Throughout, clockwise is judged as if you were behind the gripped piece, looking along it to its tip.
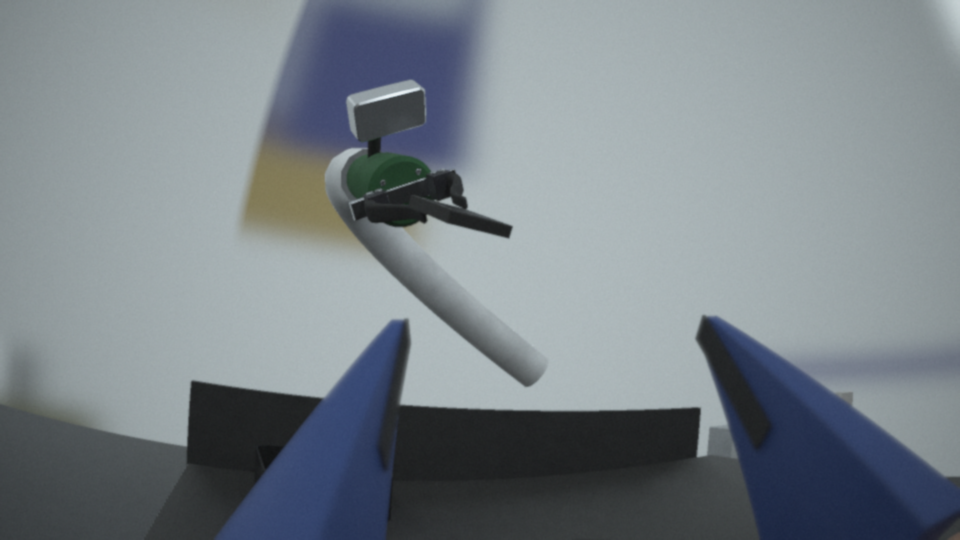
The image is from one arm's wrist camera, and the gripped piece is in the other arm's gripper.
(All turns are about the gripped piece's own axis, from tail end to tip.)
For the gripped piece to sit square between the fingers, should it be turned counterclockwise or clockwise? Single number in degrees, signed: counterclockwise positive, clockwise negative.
-32
